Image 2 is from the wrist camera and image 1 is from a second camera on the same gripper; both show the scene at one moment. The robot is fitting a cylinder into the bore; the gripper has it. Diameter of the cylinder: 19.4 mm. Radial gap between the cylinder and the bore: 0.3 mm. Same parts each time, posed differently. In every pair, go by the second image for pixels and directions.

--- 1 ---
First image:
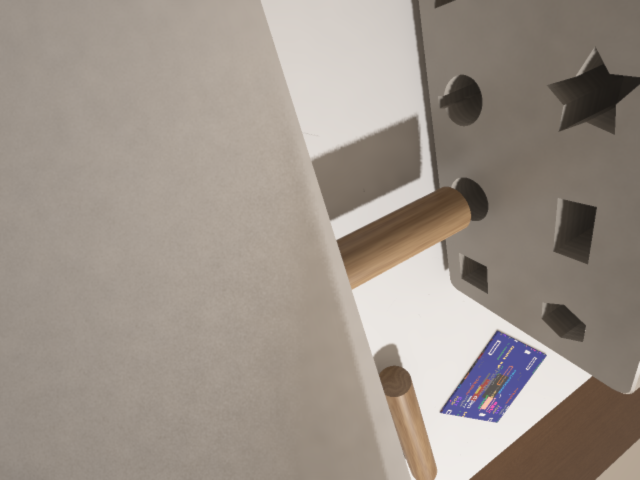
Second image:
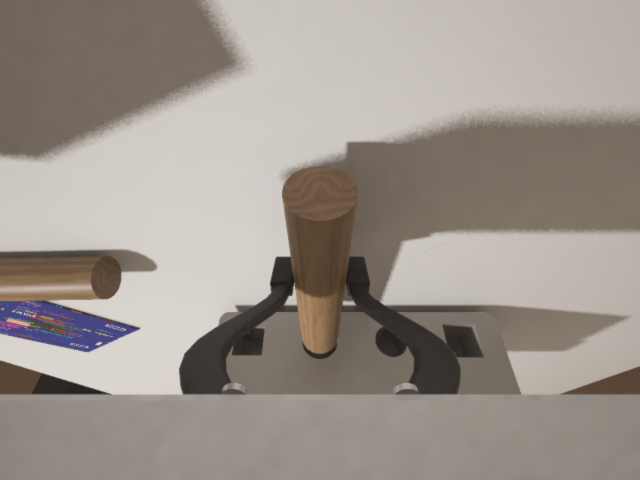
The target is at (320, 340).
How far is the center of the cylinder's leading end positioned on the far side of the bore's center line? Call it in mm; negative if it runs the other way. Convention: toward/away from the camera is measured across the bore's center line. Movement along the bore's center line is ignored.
0.0
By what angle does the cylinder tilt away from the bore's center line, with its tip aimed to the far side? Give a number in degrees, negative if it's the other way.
0
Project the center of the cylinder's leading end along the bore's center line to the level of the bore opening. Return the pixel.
(320, 340)
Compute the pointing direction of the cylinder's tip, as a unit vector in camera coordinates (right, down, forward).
[0.00, 0.59, 0.81]
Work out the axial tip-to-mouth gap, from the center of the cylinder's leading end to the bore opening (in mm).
8.9

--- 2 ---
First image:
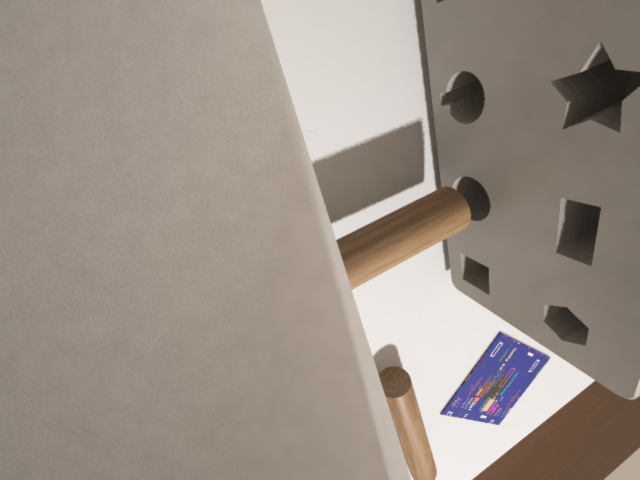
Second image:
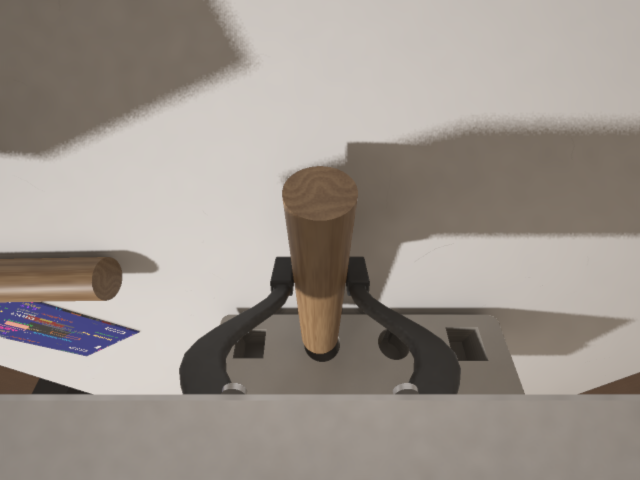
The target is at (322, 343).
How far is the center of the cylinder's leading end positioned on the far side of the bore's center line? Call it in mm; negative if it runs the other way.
1.7
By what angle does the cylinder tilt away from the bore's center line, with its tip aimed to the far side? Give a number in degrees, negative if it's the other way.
1
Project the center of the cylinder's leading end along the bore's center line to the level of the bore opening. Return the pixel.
(319, 340)
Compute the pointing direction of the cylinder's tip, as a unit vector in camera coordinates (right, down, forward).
[0.00, 0.59, 0.81]
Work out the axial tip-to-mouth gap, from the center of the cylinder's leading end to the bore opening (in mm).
8.0

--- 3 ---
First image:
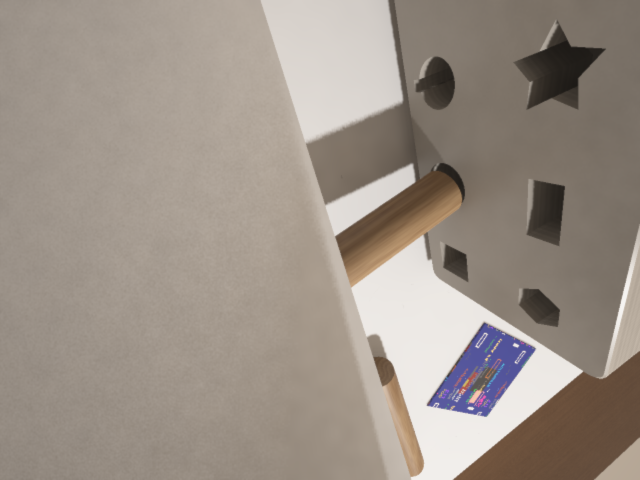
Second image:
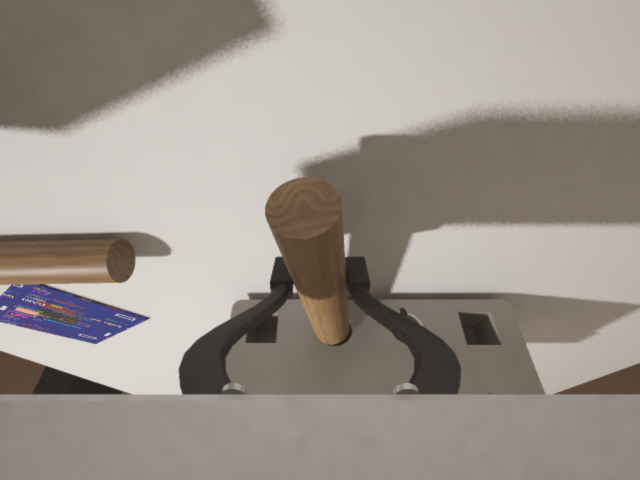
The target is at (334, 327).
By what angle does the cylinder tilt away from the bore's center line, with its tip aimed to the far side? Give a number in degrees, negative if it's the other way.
6
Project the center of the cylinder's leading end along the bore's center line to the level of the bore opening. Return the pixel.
(331, 327)
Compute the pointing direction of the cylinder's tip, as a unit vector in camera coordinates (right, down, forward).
[0.10, 0.52, 0.85]
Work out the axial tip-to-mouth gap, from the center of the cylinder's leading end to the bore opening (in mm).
2.3

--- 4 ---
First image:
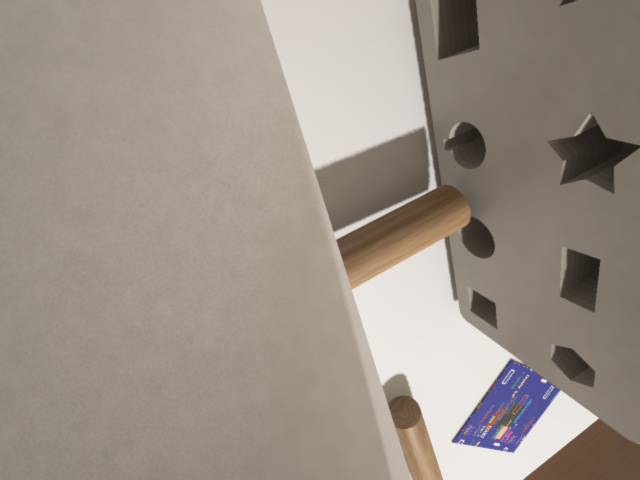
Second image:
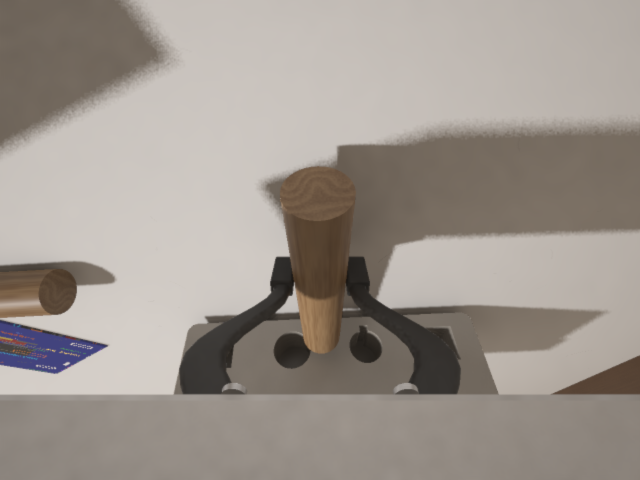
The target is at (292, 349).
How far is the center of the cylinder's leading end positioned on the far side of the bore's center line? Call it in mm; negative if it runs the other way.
3.8
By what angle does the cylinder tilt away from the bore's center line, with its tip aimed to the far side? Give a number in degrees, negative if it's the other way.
2
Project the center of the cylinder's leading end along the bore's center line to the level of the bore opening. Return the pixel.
(321, 338)
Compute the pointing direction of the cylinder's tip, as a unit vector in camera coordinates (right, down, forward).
[0.01, 0.59, 0.81]
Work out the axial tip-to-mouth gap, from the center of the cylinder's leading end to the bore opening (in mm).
5.5
